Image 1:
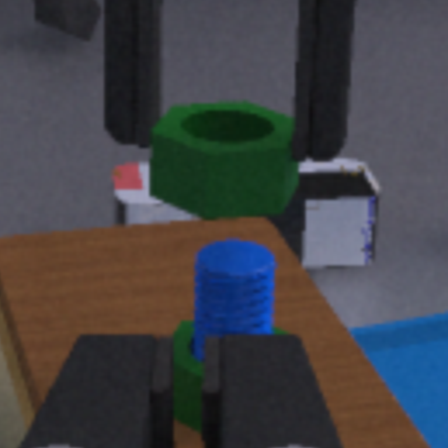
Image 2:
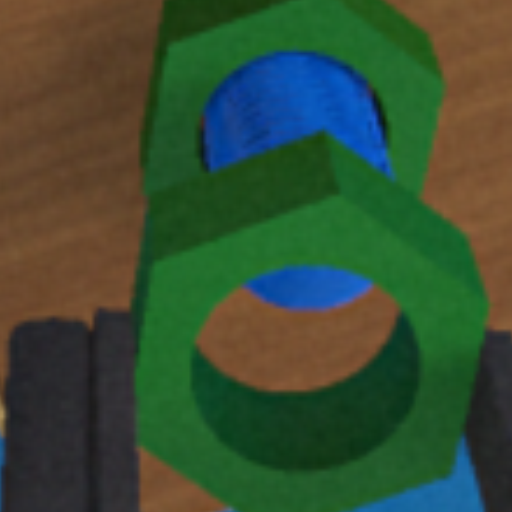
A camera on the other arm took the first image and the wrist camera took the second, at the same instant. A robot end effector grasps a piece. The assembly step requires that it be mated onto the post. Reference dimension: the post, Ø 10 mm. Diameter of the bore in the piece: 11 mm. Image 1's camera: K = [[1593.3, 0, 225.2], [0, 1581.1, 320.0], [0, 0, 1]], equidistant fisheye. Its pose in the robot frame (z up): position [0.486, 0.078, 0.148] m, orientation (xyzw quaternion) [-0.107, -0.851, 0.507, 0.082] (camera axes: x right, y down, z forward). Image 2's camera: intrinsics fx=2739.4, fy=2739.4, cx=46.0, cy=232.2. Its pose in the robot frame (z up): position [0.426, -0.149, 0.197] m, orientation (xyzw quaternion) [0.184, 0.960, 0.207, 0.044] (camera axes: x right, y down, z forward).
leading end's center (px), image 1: (224, 191)
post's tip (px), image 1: (235, 255)
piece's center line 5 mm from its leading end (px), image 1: (226, 153)
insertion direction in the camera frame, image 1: [-0.03, 0.88, 0.47]
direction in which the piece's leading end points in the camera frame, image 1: [-0.04, 0.88, 0.47]
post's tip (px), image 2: (310, 231)
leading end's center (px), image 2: (291, 294)
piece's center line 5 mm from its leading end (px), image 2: (299, 338)
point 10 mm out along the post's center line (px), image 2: (325, 314)
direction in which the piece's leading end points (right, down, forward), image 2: [0.00, -0.41, 0.91]
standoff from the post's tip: 8.3 mm
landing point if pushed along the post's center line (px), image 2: (280, 226)
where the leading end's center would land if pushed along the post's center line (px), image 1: (222, 253)
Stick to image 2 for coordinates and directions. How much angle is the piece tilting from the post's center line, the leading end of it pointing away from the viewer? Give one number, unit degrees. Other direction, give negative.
0
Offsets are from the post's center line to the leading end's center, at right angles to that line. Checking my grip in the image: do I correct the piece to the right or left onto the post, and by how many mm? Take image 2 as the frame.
Right, 1.5 mm
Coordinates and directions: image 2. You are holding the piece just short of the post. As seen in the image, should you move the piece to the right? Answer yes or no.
Yes
